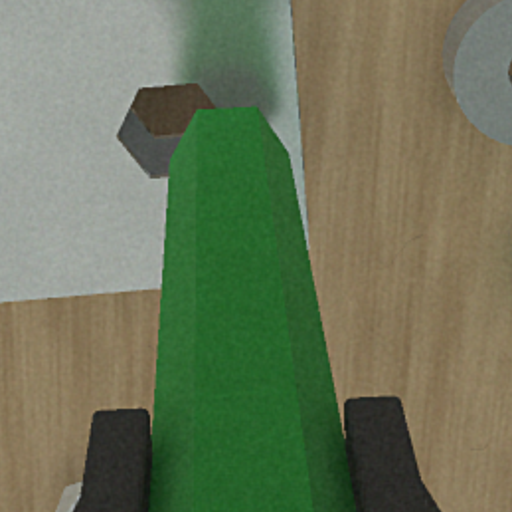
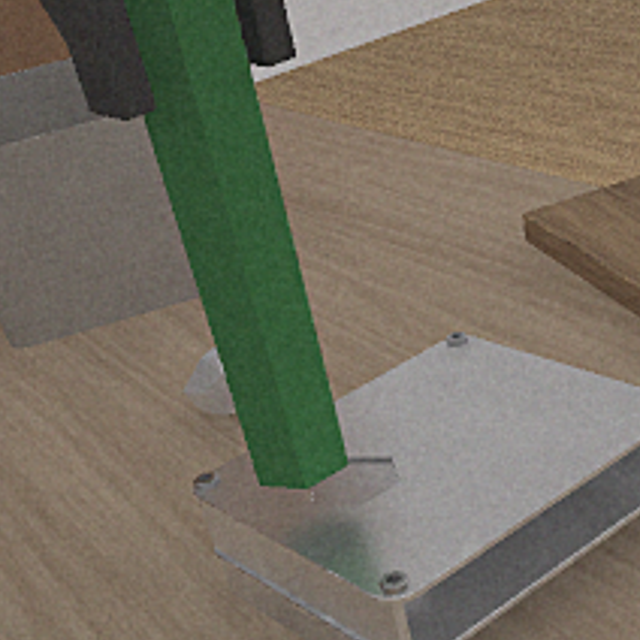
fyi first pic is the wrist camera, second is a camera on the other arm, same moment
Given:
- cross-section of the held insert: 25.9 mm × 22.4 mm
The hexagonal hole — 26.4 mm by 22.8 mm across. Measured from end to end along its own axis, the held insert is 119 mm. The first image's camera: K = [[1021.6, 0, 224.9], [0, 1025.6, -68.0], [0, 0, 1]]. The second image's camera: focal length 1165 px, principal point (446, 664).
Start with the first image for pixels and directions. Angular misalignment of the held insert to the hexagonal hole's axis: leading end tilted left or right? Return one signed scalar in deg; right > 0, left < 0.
0

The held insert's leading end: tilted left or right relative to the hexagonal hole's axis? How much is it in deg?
0°

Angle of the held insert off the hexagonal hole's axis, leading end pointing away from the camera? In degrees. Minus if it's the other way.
3

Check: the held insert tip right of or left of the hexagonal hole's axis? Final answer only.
right

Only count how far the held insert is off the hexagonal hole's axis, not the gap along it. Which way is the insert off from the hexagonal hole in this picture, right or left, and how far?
Right, 12.6 mm
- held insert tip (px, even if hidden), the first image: (229, 154)
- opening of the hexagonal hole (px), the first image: (173, 131)
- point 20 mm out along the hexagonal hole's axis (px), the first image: (170, 175)
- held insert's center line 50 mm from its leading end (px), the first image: (237, 282)
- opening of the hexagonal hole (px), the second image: (353, 480)
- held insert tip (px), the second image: (303, 465)
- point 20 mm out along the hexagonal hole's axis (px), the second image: (335, 412)
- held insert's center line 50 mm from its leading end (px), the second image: (249, 275)
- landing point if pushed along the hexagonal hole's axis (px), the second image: (313, 502)
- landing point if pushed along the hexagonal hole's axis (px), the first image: (228, 130)

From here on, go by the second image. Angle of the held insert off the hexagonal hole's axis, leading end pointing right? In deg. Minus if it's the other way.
-1
